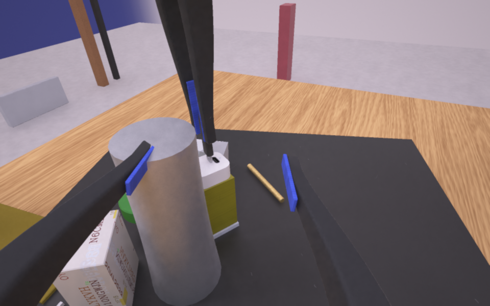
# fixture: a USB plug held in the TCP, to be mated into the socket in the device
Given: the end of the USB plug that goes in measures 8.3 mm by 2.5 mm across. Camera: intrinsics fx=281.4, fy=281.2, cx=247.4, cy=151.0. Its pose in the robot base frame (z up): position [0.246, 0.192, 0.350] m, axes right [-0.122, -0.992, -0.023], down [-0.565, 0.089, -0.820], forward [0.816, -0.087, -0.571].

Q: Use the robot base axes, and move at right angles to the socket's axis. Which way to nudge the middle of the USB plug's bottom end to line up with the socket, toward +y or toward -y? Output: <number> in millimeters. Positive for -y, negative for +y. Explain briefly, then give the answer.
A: Move to the right ≈ 4.6 mm, along [0.05, -1.00, 0.00]
Move away from the viewer ≈ 2.1 mm, along [1.00, 0.05, 0.00]
y: 4.6 × -1.0 + 2.1 × 0.05 = -4.5 mm
Final answer: 4.5

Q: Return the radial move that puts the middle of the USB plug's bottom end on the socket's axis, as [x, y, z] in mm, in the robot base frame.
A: [2.3, -4.5, 0.0]

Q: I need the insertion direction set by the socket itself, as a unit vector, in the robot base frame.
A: [0.00, 0.00, -1.00]

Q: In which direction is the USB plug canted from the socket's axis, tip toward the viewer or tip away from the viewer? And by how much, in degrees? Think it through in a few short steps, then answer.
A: If it were straight, the USB plug would be seen about 54° from end-on
It's seen about 57° from end-on
Its rear end leans 57 - 54 = 3° away from the viewer, so its tip points toward the viewer
Final answer: toward, 3°

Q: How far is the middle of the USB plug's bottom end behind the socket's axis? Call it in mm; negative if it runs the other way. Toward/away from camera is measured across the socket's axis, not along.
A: -2.1

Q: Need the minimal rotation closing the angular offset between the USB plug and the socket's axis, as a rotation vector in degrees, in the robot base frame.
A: [1, -3, 0]

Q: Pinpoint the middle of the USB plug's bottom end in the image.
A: [209, 160]

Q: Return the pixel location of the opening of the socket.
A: [215, 159]

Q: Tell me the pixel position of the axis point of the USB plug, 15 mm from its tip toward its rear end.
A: [207, 144]

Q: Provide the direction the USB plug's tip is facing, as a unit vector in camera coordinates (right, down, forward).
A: [0.05, 0.84, 0.54]

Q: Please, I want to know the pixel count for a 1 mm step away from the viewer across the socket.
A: 0.7

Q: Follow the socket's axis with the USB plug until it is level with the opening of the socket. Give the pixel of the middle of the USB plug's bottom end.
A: [210, 162]
